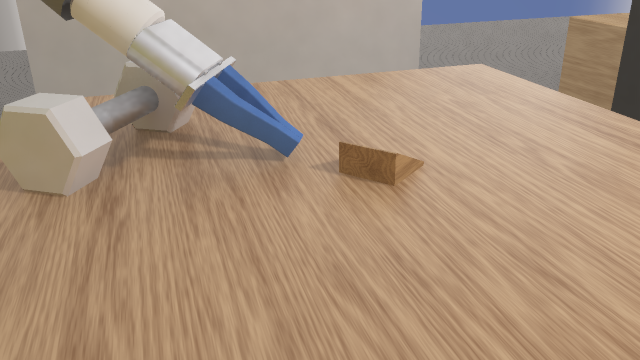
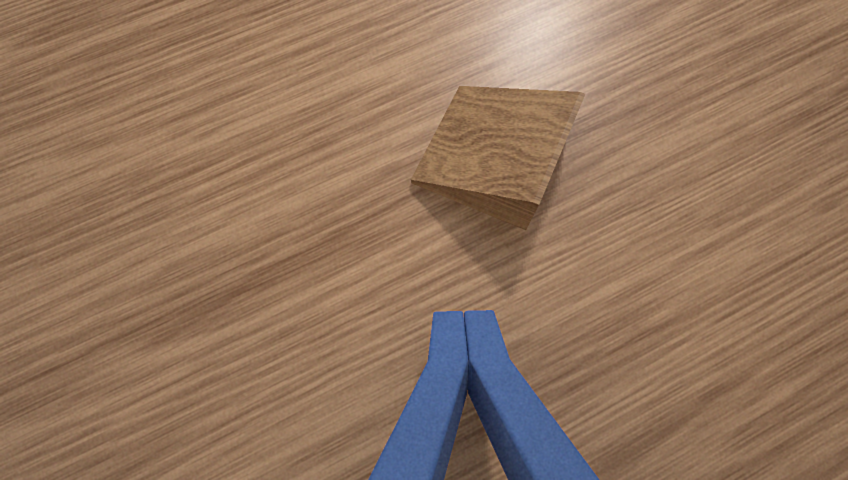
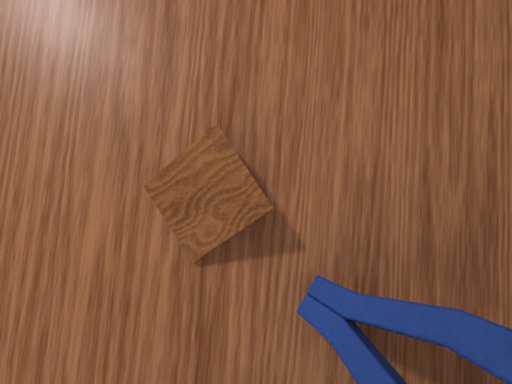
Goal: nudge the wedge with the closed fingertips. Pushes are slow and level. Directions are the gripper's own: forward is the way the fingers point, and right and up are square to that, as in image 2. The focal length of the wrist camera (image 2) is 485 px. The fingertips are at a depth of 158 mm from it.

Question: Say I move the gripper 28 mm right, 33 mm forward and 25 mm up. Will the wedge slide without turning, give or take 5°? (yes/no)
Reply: no
